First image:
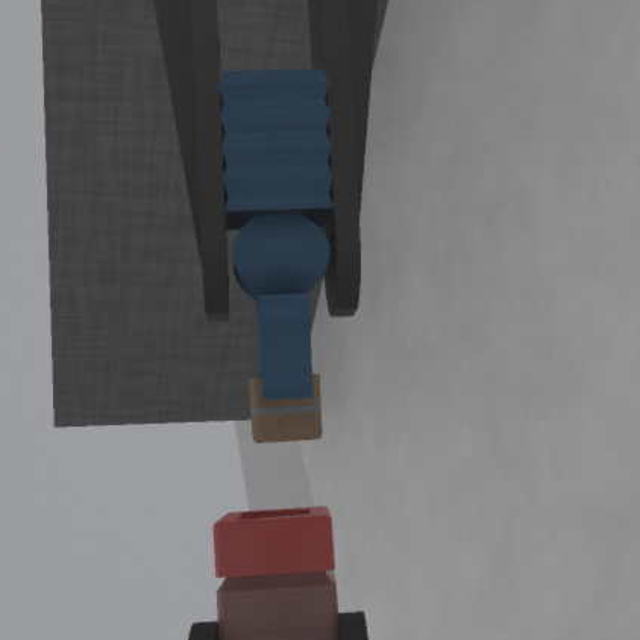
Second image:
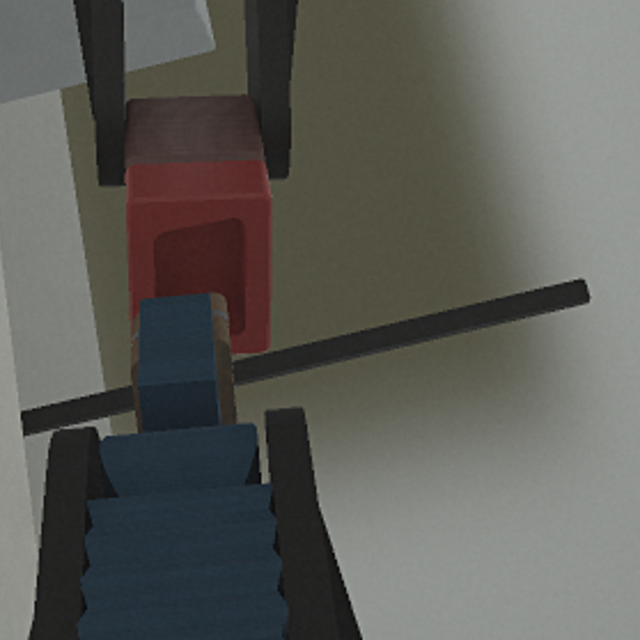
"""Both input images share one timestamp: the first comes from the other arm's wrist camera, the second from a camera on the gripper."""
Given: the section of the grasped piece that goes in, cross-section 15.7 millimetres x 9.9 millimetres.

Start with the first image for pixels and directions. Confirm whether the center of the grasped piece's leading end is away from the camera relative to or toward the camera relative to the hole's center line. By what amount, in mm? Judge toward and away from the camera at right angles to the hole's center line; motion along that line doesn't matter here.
1.7 mm away
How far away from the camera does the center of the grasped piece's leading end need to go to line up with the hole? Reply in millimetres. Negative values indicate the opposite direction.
-1.7
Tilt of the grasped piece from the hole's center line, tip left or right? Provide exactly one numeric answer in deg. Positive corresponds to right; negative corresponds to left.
-1
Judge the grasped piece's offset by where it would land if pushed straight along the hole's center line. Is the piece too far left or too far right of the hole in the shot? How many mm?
Right, 2.3 mm
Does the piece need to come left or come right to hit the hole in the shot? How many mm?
Left, 2.3 mm
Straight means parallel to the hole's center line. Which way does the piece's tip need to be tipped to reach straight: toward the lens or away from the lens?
Toward the lens, by 5°.
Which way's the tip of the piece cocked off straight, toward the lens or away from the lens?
Away
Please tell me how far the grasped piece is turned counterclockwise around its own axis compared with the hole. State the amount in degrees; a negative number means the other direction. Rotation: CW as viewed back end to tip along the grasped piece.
4
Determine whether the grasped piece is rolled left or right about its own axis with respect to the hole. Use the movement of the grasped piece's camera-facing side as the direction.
Right
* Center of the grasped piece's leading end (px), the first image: [286, 437]
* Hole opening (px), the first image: [274, 513]
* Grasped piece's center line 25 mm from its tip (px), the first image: [278, 268]
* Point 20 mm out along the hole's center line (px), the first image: [266, 375]
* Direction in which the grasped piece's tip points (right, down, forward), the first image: [0.04, 1.00, -0.04]
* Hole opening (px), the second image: [200, 280]
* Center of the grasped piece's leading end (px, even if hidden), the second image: [184, 357]
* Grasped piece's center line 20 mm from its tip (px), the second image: [187, 484]
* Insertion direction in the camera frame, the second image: [-0.07, -0.42, 0.91]
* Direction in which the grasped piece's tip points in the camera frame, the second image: [-0.05, -0.33, 0.94]
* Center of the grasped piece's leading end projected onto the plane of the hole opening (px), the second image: [180, 294]
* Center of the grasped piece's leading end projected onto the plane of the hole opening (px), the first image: [290, 511]
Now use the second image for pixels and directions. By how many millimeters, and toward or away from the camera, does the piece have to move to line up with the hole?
1.7 mm toward the camera.
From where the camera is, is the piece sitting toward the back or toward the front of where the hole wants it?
back
